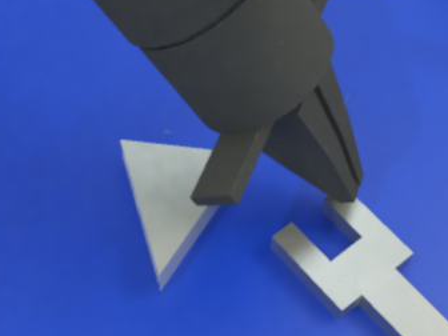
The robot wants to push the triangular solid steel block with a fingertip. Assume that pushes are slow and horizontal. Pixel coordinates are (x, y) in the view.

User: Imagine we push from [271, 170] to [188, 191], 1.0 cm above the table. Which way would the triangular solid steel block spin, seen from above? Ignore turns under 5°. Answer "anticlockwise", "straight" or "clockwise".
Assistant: anticlockwise
